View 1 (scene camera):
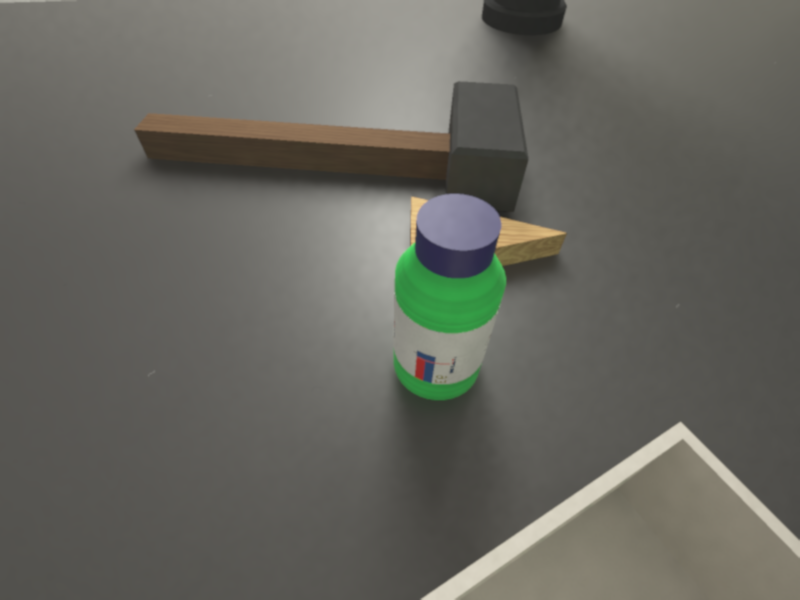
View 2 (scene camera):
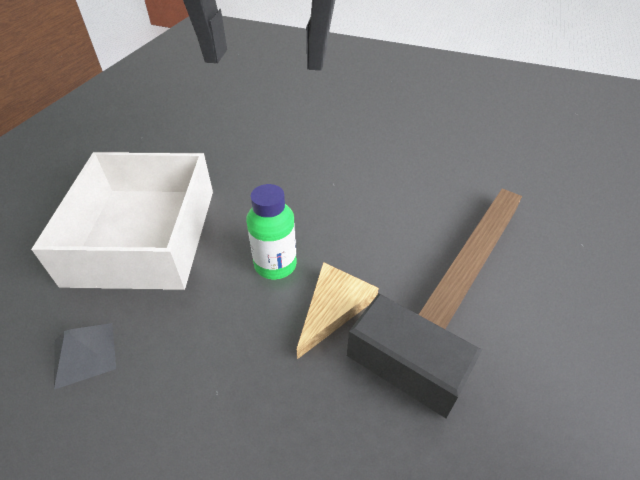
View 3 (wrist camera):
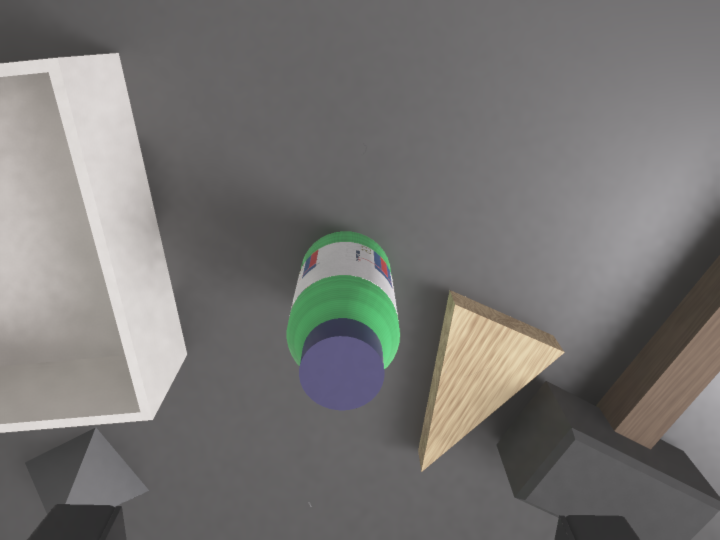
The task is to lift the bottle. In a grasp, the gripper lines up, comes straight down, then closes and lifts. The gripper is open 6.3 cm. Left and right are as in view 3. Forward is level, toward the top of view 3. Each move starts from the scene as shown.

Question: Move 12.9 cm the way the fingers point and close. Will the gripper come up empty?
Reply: Yes

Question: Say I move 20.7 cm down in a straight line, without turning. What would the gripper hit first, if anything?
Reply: The bottle

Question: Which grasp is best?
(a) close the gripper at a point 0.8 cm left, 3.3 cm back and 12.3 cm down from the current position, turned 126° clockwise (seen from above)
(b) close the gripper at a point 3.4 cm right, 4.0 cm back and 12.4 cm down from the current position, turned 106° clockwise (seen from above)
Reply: (a)

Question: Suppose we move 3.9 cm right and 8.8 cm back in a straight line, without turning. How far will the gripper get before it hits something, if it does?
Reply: All the way

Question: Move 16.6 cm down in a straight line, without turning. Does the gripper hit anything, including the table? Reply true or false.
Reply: false

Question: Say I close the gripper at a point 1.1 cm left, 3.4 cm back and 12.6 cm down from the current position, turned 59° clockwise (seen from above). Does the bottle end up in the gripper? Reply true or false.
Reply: true

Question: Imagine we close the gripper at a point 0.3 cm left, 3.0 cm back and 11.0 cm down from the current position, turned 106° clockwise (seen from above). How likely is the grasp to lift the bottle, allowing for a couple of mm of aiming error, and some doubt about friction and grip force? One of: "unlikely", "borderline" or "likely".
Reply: likely

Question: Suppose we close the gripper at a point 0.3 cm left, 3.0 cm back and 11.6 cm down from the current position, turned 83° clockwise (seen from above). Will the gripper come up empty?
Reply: No.

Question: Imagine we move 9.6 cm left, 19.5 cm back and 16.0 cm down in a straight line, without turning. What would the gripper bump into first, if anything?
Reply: Nothing

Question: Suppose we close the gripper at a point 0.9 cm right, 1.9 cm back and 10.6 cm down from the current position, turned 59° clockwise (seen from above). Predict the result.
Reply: It's held firmly, and lifts cleanly.

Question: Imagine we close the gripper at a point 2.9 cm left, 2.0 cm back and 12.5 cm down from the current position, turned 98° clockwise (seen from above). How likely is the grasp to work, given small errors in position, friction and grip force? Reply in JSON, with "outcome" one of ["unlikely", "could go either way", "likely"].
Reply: {"outcome": "unlikely"}

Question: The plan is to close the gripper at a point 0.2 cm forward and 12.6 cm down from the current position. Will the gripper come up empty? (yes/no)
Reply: yes

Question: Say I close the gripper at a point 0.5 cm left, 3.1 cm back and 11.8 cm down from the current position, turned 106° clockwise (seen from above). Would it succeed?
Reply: Yes.
